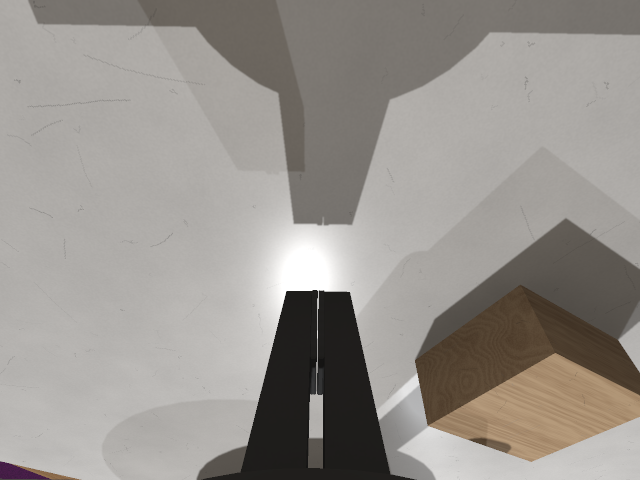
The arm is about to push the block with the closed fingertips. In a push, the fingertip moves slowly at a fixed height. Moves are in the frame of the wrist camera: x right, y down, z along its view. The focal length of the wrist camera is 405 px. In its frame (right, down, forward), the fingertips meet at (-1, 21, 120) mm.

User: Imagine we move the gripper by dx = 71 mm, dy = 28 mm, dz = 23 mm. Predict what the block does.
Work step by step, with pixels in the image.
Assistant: The push goes from (317, 309) to (520, 377).
In the image, it goes mostly right.
The center of mass is at (526, 381). Projected to the push's height, it's at (534, 400).
The push's line passes above the center of mass.
Pushing right, above the center of mass, turns it clockwise.
Answer: It slides, and turns clockwise by about 10° (seen from above).

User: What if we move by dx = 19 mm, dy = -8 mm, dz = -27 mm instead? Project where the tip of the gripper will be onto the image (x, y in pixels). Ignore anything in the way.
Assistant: (399, 293)

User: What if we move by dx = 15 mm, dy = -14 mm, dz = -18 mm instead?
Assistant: (376, 266)
